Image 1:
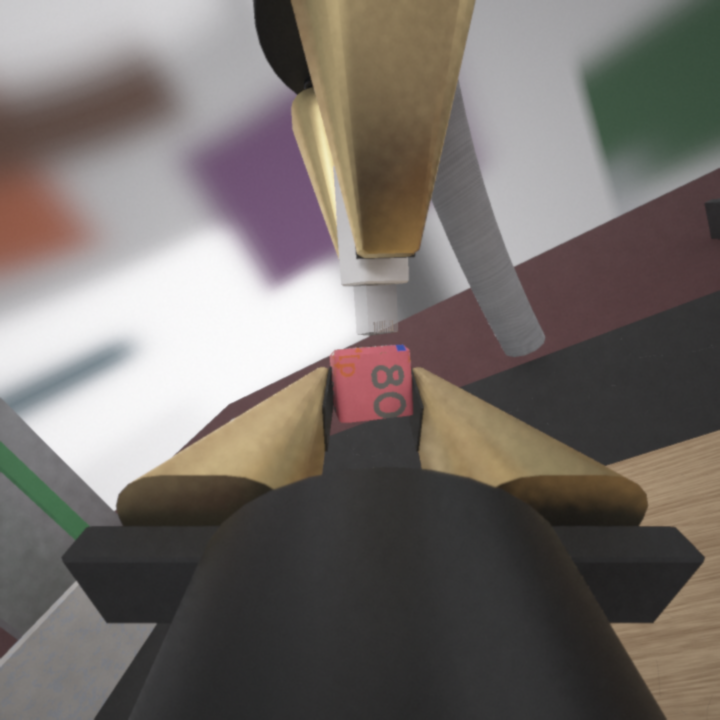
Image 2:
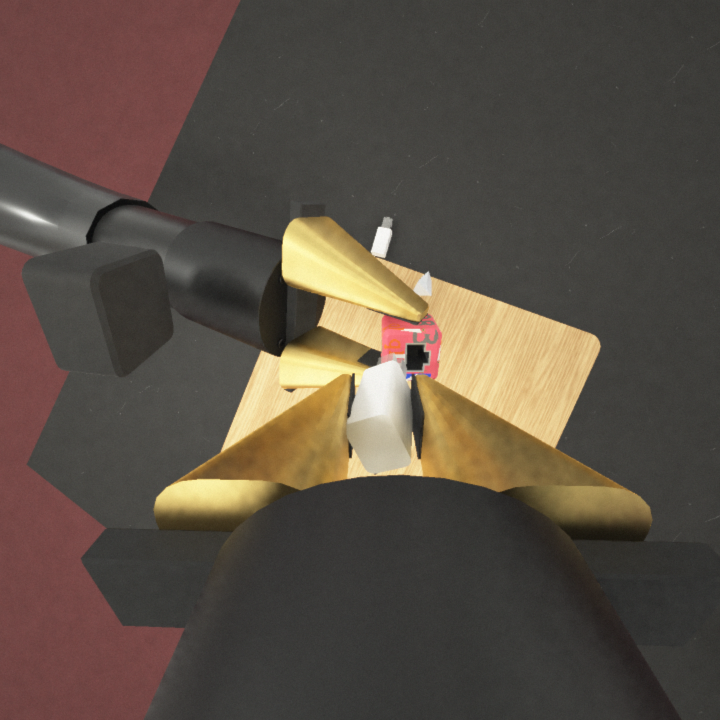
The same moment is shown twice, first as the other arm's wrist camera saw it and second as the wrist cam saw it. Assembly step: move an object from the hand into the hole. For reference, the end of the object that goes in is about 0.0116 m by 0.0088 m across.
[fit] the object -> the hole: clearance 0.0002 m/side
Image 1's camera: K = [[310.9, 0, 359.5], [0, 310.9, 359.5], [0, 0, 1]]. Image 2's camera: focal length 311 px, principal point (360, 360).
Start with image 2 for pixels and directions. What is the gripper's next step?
Swing the object's tail end 8 degrees right and 2 degrees away from the camera, pivoting on its tip. Turn it 25 degrees clockwise, as seen from its tail end. Move the object 0.99 cm right. Then guide it straight in.
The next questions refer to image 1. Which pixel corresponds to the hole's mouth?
(365, 347)
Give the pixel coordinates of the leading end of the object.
(377, 333)
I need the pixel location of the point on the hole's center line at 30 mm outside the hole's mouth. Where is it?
(359, 259)
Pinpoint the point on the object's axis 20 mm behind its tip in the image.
(374, 267)
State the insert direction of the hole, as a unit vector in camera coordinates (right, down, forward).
[0.08, 1.00, 0.05]
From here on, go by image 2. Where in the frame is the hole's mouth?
(414, 357)
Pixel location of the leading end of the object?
(392, 367)
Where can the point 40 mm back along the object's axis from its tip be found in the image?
(380, 427)
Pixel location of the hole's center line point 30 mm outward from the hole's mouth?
(426, 396)
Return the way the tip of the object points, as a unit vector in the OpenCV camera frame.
[0.17, -0.42, 0.89]
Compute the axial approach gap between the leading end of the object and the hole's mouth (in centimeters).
0.42 cm
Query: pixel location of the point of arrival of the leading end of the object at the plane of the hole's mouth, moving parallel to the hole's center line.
(391, 362)
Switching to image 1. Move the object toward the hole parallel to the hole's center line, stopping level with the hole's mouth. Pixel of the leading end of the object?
(378, 346)
